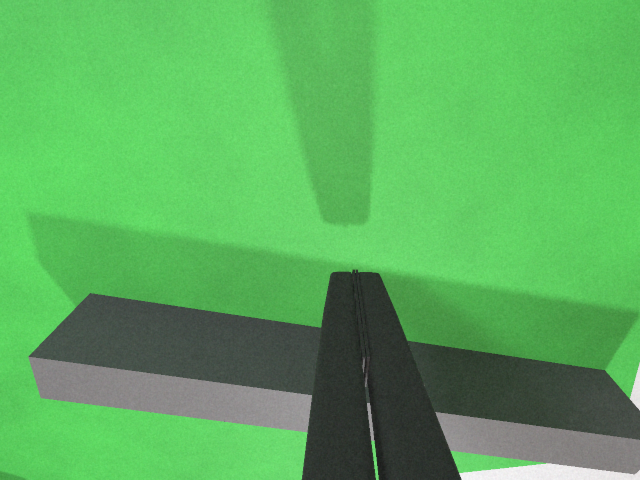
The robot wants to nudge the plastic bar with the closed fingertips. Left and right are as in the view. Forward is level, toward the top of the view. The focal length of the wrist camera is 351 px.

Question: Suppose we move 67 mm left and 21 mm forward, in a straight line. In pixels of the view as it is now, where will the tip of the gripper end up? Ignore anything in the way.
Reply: (129, 219)

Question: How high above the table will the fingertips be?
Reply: 15 mm

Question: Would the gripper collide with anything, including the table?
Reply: No.

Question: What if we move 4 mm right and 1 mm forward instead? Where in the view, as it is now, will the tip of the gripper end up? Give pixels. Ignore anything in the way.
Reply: (368, 278)

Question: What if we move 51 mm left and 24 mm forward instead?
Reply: (179, 212)

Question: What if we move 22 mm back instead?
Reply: (351, 333)

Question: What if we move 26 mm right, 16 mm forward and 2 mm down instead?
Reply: (443, 234)

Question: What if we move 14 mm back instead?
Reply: (352, 315)
